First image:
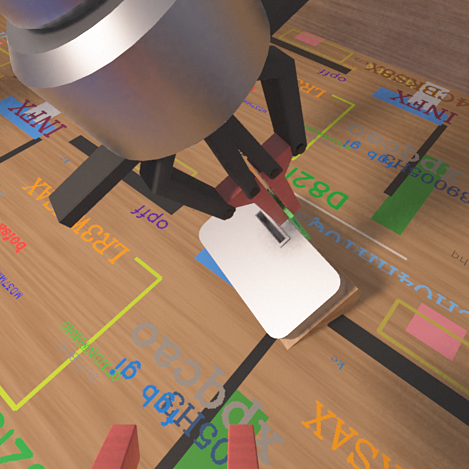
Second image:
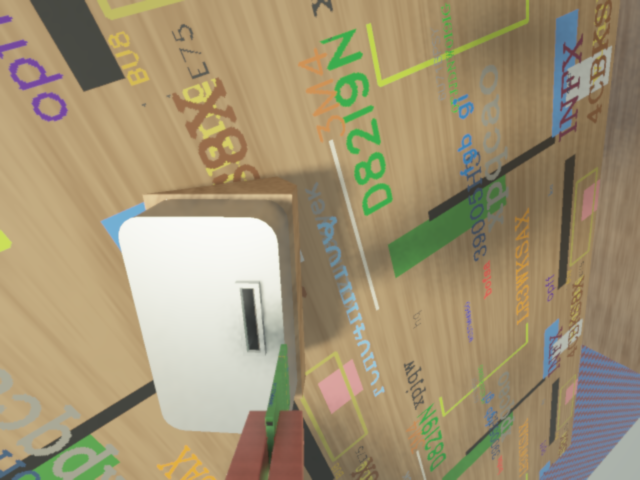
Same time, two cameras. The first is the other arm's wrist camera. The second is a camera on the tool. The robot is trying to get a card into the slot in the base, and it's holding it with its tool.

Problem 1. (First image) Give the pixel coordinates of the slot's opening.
(269, 226)
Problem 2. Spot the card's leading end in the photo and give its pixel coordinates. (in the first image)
(297, 225)
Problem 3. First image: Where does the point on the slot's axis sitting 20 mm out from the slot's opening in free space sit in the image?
(257, 216)
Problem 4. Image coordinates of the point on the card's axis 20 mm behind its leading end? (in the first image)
(286, 211)
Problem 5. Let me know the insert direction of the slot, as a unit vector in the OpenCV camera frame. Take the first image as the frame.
[0.45, 0.27, 0.85]
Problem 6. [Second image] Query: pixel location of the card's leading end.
(285, 373)
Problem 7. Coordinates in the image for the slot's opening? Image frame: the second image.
(250, 321)
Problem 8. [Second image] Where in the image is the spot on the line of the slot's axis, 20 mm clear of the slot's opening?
(233, 360)
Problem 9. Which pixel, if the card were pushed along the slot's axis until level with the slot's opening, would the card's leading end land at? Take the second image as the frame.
(289, 359)
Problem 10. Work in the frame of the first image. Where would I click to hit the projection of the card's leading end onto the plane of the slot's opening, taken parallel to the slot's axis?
(300, 229)
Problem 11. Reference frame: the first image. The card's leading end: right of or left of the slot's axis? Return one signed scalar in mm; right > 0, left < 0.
19.8
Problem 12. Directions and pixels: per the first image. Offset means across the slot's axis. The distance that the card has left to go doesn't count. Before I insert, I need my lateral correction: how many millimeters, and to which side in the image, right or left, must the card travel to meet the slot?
19.8 mm, left
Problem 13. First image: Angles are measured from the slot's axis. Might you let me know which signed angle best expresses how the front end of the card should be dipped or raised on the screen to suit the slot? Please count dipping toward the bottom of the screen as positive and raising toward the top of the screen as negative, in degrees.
-5°
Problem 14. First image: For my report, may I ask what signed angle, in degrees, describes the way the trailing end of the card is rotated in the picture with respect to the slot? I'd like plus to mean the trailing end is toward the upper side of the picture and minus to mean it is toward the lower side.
+5°
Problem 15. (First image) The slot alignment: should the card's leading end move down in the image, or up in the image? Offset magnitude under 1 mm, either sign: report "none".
Up
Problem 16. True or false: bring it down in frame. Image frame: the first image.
False
